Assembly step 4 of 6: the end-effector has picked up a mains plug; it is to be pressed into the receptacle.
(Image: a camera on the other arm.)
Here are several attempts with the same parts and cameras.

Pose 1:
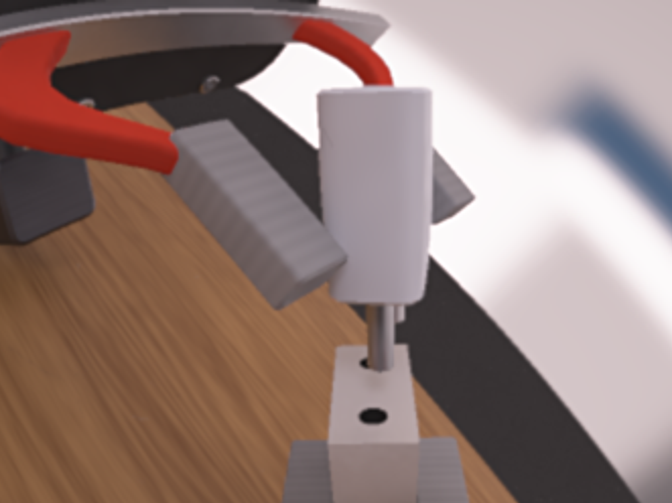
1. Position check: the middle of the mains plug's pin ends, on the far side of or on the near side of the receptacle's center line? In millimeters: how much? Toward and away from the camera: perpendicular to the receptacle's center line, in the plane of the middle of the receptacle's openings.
Far side, 0.2 mm
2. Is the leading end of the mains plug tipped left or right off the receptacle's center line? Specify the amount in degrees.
0 degrees
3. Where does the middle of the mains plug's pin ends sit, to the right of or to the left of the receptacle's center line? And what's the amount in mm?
Right, 2.9 mm

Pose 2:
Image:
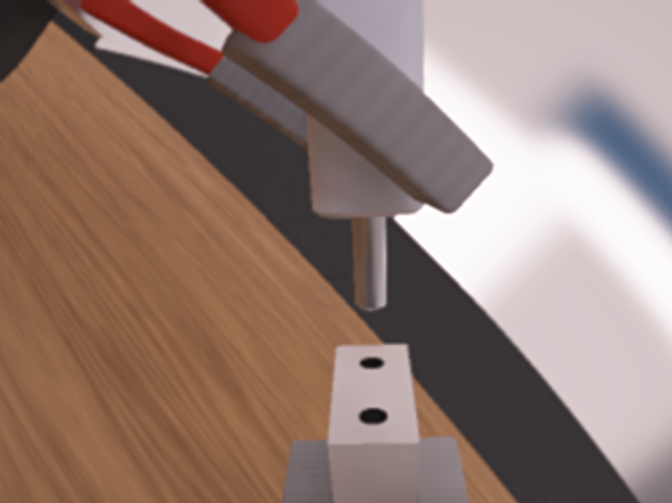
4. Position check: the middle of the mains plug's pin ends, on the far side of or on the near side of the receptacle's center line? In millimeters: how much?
Near side, 5.7 mm
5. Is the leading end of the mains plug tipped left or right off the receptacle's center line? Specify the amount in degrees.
0 degrees

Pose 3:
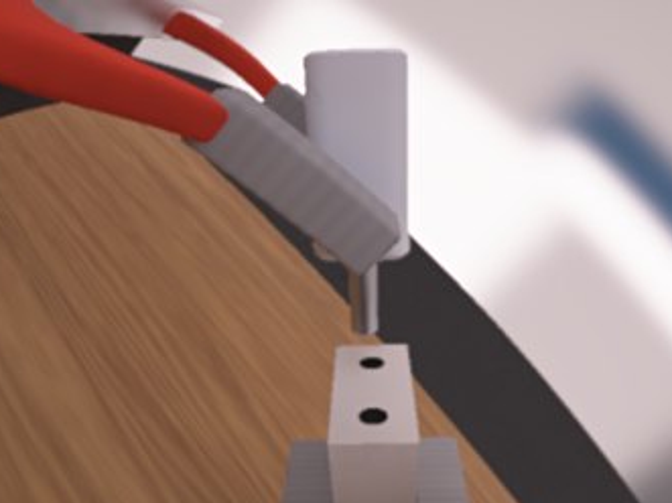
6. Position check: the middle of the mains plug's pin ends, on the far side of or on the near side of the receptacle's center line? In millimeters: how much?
Far side, 3.6 mm
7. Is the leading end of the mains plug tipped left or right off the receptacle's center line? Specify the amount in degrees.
0 degrees
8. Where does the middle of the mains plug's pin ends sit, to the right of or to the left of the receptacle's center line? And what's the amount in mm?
Left, 1.2 mm

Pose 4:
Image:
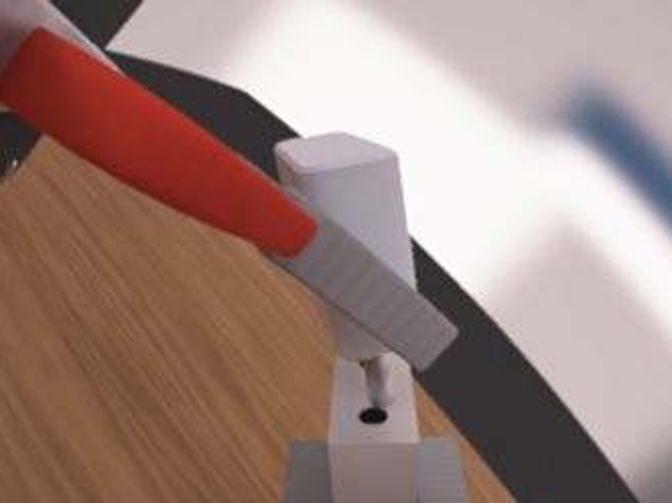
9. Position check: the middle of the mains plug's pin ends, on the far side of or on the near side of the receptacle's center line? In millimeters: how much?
Far side, 2.4 mm
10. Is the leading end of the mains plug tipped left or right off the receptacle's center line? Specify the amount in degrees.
Right, 7 degrees
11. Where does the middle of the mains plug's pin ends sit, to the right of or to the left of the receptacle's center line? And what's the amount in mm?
Left, 0.7 mm
